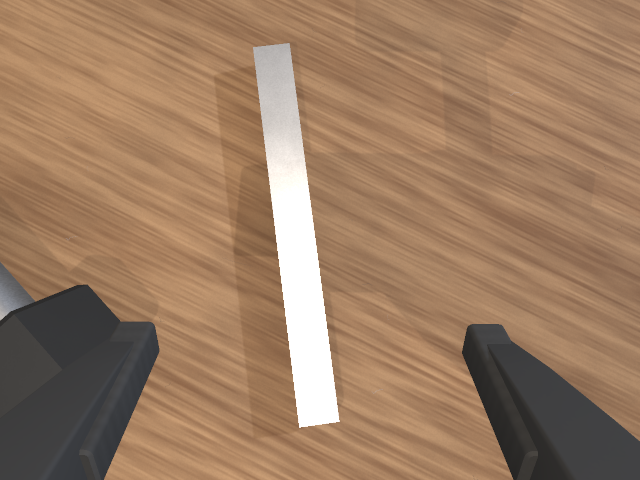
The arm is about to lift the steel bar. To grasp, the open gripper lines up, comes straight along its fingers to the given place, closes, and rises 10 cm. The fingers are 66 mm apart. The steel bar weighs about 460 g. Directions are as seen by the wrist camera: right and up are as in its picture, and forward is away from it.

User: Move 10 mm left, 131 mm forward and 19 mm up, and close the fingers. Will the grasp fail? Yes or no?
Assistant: No

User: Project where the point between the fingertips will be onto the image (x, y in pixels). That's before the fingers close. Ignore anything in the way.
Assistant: (297, 243)
